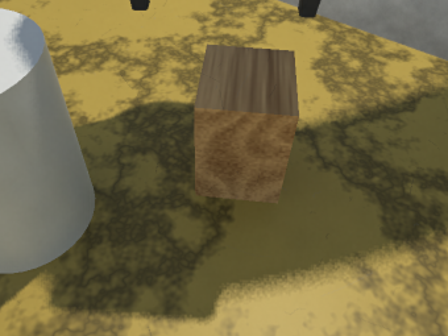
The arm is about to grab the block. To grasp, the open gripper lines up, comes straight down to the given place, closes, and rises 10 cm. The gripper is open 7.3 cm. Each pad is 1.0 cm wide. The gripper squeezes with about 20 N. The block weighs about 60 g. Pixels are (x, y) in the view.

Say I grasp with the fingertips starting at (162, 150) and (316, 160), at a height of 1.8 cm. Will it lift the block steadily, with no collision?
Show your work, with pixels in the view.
Way in: clear.
The fingers overlap it by 3.9 cm from their tips.
Width at the pads: 3.9 cm
Once gripped, the pads press on it head-on.
Weight: about 60 g
Center of mass: (243, 125), 0.9 cm horizontally from the middle of where it's gripped
The pads can hold that.
Answer: Yes
